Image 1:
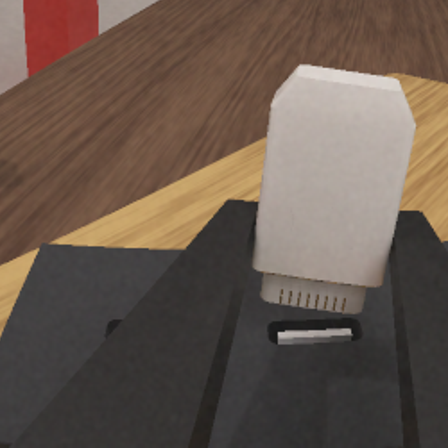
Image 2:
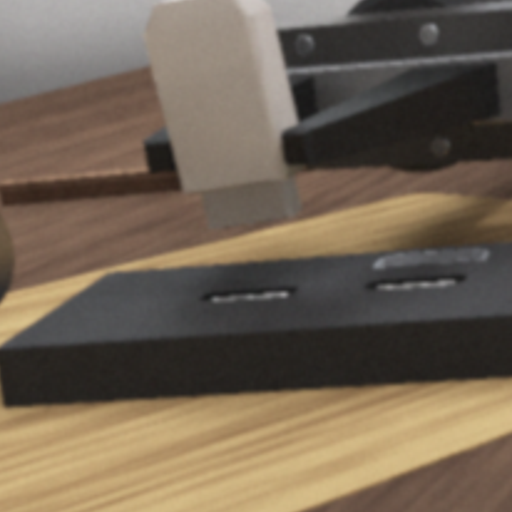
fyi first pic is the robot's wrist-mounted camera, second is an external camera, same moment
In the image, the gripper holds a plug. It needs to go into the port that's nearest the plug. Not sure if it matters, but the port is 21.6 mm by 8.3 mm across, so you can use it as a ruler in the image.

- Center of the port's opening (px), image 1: (315, 331)
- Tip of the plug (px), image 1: (311, 298)
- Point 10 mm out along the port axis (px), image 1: (316, 298)
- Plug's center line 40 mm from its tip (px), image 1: (341, 122)
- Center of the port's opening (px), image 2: (248, 293)
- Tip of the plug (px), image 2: (255, 219)
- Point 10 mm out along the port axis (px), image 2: (242, 248)
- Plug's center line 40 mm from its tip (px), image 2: (210, 34)
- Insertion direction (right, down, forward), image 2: [0.11, 0.94, 0.31]
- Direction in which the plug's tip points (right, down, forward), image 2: [0.21, 0.92, 0.32]
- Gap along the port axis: 14.9 mm
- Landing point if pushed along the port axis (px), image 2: (265, 286)
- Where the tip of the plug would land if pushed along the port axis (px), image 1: (309, 349)

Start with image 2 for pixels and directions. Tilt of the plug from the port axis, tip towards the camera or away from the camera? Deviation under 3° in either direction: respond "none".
none

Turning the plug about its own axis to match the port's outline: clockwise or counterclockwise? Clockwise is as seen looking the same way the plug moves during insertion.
Counterclockwise

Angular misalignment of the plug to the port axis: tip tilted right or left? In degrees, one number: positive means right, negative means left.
+6

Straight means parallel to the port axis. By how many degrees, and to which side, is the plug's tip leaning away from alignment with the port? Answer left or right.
6 degrees, right

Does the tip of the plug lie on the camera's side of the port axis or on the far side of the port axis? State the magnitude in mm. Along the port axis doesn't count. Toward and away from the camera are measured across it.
Far side, 5.4 mm

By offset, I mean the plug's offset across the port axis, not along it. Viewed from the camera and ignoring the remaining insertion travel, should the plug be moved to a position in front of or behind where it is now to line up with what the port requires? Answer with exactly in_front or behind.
in_front

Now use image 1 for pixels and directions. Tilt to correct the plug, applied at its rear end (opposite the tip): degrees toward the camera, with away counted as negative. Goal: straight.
3°

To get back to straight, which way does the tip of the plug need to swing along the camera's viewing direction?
Away from the camera
